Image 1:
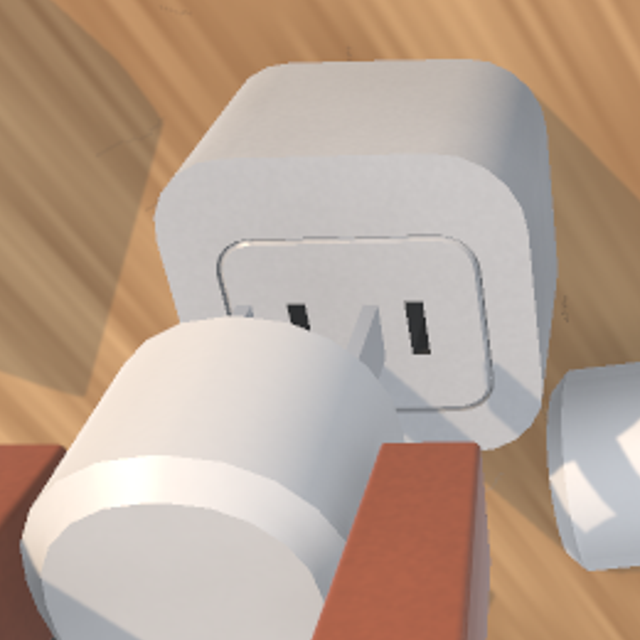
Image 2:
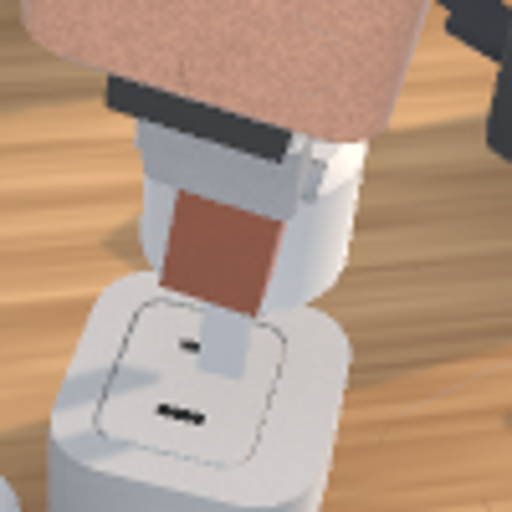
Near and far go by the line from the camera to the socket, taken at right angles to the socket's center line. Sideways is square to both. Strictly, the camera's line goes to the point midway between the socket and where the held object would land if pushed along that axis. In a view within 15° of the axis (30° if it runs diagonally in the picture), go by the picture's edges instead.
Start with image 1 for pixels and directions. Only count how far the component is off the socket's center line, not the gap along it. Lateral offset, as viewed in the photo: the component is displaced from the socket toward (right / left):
Left

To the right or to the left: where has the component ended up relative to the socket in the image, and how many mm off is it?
To the left, 4.4 mm

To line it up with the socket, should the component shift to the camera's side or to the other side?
the other side
